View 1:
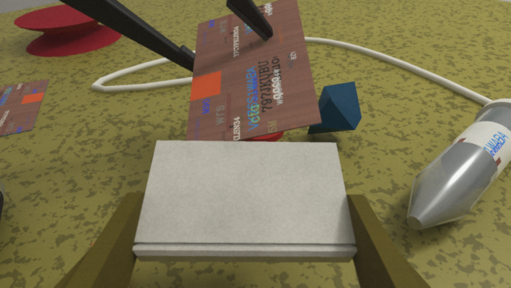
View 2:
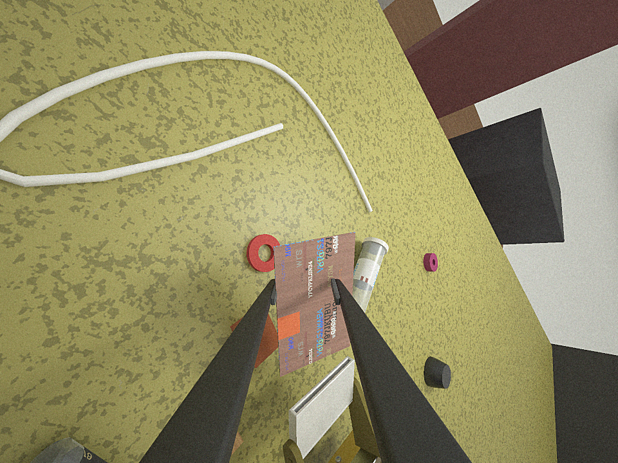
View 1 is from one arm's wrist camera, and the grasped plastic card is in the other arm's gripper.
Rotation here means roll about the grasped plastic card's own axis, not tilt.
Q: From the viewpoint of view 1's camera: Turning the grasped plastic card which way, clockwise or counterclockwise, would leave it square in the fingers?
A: counterclockwise
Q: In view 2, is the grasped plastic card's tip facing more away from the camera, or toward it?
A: away
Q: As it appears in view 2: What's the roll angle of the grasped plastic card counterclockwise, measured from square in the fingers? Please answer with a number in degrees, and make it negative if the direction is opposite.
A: 28
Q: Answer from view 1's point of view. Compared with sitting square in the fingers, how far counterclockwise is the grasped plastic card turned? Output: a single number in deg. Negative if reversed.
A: -28
